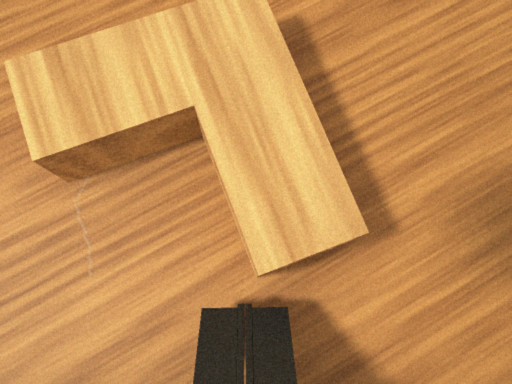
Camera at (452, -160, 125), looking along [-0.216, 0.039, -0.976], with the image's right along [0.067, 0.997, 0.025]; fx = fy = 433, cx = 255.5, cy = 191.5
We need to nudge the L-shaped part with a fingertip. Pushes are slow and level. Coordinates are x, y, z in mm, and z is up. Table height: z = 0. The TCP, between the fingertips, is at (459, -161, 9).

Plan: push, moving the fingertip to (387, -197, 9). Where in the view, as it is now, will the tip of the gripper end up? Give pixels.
(103, 69)

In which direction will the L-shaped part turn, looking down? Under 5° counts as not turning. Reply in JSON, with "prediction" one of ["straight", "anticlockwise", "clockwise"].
{"prediction": "clockwise"}
